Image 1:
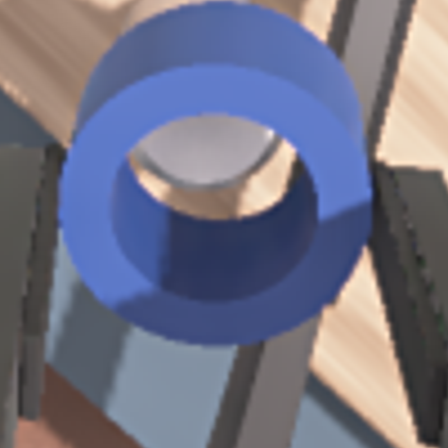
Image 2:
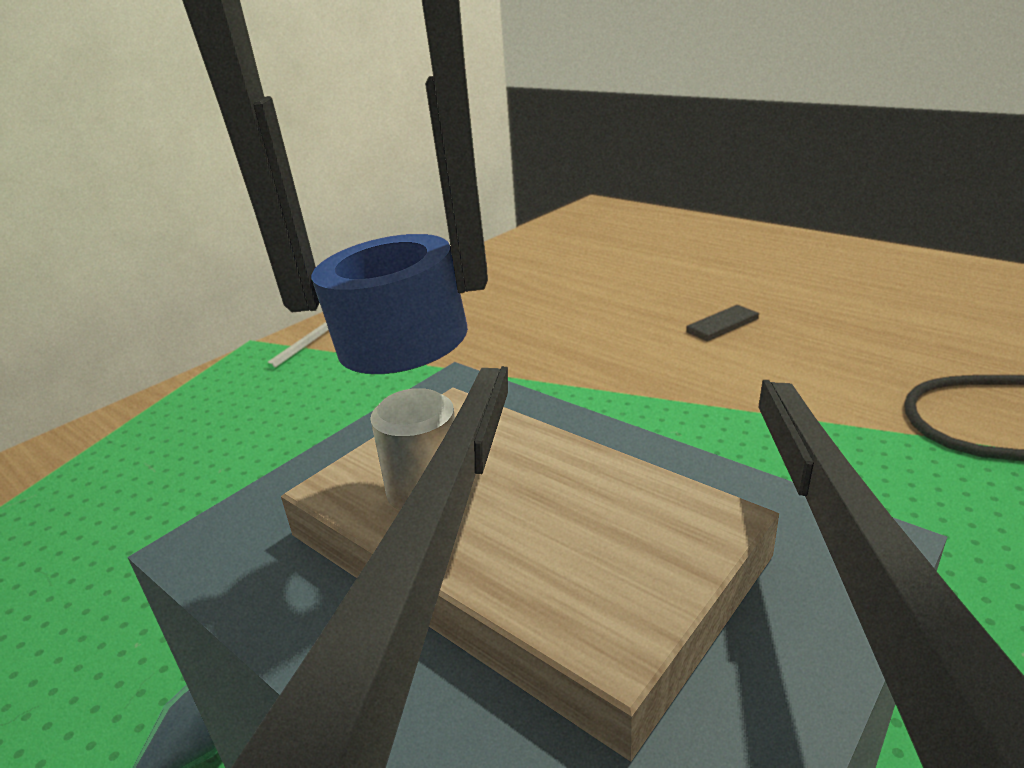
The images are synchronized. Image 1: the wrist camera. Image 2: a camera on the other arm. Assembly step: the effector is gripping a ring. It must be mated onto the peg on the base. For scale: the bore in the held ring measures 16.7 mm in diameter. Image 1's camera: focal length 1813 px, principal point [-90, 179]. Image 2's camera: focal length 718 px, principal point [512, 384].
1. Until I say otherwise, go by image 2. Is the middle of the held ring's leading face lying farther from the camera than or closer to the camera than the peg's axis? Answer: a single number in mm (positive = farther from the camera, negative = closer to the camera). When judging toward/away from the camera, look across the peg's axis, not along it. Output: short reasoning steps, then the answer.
Image 2: leading end at [403, 341], peg at [411, 405]
Image 1: leading end at [217, 133], peg at [205, 120]
Let g be the gap along the axis, d the offset away from image 2's camera, and s the offset to the right in image 2
s ≈ 0.6 mm
In image 2 it looks 12.3 mm out along the axis: 0.86 g + 0.52 d = 12.3
In image 1 it looks 1.3 mm out along the axis: 0.38 g - 0.92 d + 0.06 s = 1.3
Solving: g = 12.1 mm, d = 3.6 mm
Final answer: 3.6

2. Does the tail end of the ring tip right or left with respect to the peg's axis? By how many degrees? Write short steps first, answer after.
Leading end at [403, 341]
10 mm back along its center line: [390, 292]
If it were straight, that would be at [395, 292]
The difference has a component of 5.0 px left
At about 5.54 px/mm, that's 5.0 / 5.54 = 0.9 mm
Its tail end leans asin(0.9 / 10) = 5° that way, so its leading end points right
Final answer: 5° left
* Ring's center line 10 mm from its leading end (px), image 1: [214, 178]
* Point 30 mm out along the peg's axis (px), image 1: [229, 258]
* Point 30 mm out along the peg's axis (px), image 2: [386, 258]
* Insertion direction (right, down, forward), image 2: [0.07, 0.86, 0.51]
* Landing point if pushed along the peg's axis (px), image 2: [412, 395]
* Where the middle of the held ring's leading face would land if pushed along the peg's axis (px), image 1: [208, 85]
